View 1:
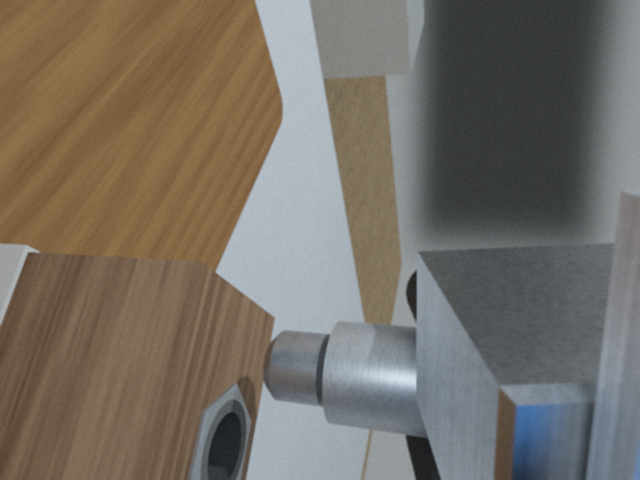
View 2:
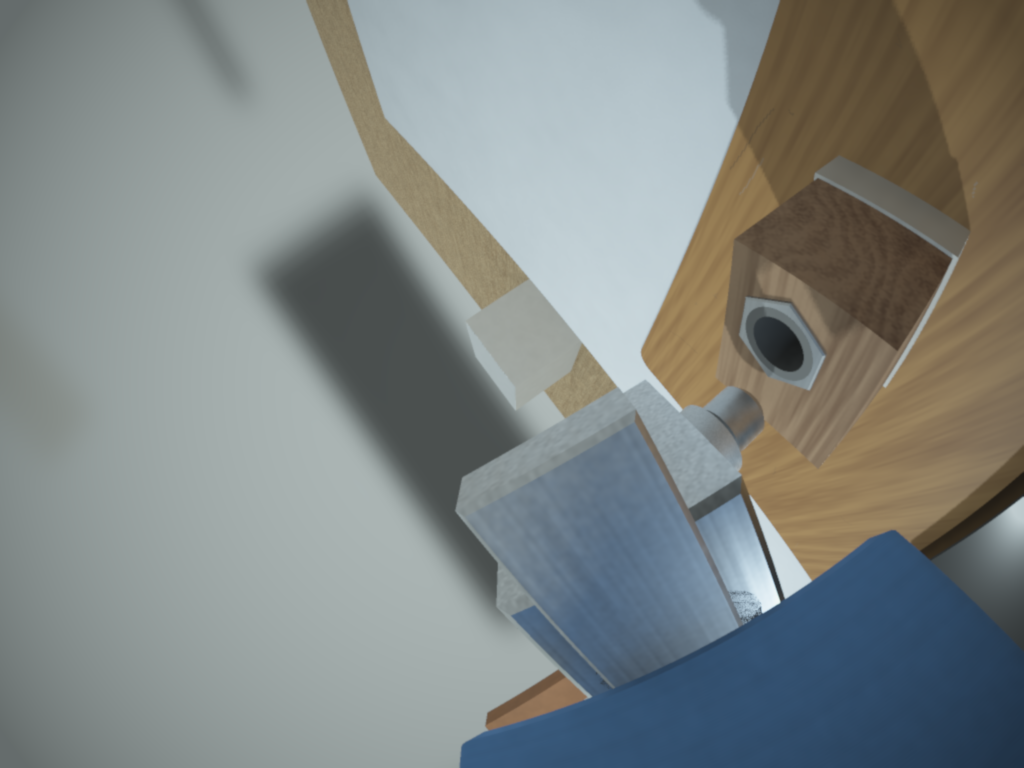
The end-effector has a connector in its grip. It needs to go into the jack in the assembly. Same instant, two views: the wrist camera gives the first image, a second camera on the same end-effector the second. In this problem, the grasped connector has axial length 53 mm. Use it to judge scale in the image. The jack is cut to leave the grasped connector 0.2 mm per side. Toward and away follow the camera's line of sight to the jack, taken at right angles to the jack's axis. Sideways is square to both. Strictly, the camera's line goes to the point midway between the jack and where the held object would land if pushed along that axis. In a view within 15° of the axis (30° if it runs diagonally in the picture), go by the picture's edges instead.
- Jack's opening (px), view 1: x=225, y=450
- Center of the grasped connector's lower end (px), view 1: x=272, y=363
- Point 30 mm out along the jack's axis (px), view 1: x=371, y=475
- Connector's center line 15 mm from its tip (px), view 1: x=341, y=371
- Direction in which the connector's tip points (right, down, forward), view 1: [-0.96, -0.04, 0.29]
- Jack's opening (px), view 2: x=778, y=344
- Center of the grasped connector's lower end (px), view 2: x=748, y=404
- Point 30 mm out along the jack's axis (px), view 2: x=690, y=425
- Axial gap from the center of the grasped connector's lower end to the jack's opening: 6.9 mm
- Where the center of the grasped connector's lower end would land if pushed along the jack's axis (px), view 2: x=764, y=389
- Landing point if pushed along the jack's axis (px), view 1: x=242, y=360
